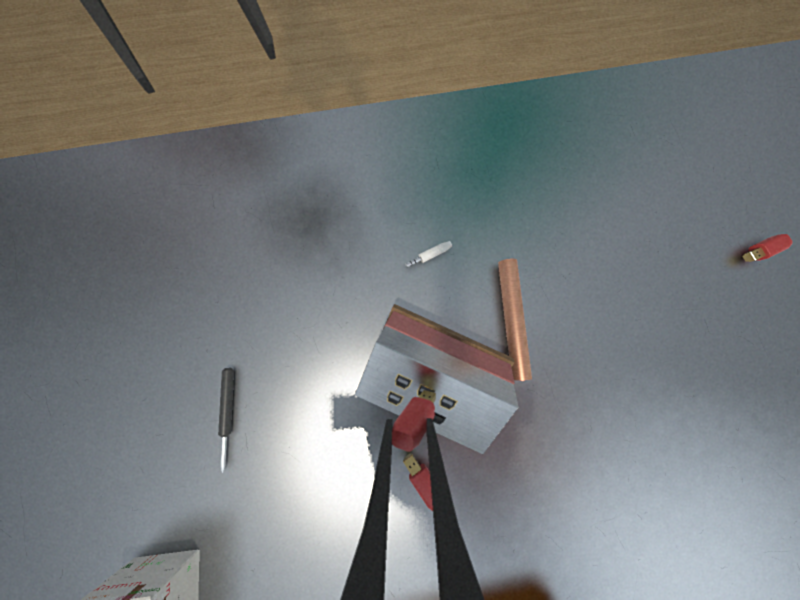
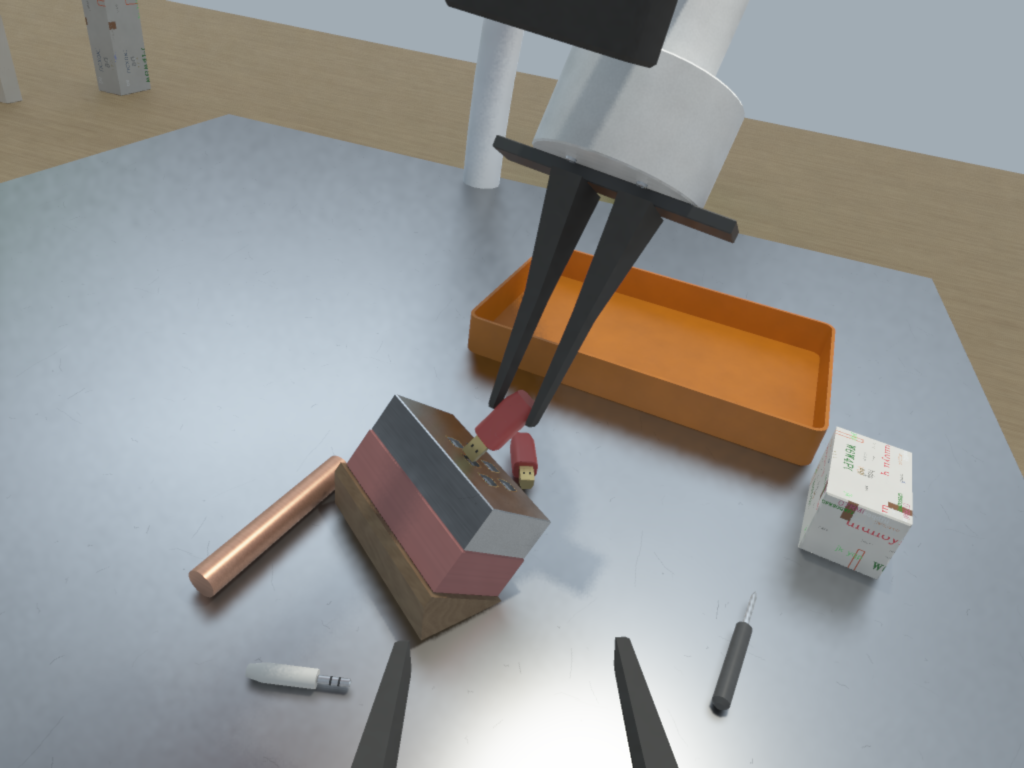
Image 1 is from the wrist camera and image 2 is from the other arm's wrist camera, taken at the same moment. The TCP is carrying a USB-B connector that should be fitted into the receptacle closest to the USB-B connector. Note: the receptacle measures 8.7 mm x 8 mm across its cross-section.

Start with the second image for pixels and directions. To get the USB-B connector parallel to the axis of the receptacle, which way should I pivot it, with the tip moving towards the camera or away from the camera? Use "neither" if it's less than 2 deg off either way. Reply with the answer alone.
Towards

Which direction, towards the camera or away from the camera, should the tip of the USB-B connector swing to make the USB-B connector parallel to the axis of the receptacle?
Towards

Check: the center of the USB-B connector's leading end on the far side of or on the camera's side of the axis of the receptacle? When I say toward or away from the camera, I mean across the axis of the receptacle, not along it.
Far side

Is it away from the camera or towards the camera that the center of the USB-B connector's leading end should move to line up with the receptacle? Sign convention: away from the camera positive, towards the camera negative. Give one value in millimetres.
-2.4

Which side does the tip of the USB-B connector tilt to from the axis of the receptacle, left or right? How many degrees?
10 deg left

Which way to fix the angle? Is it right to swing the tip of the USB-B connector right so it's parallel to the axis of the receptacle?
Yes

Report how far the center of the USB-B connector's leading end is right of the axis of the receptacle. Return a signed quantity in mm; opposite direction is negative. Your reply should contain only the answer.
-2.5

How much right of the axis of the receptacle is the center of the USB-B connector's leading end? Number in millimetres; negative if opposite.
-2.5

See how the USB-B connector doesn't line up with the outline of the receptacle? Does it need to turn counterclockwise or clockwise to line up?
clockwise

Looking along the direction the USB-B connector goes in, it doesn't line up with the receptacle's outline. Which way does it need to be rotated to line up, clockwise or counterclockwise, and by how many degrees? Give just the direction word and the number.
clockwise 22

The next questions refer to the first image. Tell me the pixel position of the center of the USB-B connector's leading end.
[429, 396]

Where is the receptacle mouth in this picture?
[425, 392]

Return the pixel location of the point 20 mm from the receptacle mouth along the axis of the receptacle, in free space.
[419, 415]

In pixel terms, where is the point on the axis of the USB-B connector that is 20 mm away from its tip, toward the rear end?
[417, 415]

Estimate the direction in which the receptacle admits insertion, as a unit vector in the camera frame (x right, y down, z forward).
[0.18, -0.37, 0.91]

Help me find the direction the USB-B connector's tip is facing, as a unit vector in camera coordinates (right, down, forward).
[0.38, -0.26, 0.89]

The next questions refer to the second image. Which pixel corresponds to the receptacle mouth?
[472, 461]

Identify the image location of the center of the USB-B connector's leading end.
[470, 455]

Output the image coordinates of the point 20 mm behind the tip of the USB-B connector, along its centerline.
[497, 428]

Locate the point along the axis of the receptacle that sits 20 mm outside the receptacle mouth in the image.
[495, 428]

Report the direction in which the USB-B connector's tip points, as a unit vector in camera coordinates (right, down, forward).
[-0.68, 0.67, 0.30]

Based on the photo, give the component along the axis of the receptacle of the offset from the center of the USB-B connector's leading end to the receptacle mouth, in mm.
1.3

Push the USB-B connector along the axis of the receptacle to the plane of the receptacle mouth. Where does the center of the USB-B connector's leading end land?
[468, 457]

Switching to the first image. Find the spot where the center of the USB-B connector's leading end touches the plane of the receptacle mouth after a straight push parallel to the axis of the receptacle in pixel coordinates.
[430, 395]

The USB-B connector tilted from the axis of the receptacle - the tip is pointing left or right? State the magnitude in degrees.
13 deg right

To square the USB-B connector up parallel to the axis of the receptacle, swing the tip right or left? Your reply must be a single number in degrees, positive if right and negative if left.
-13
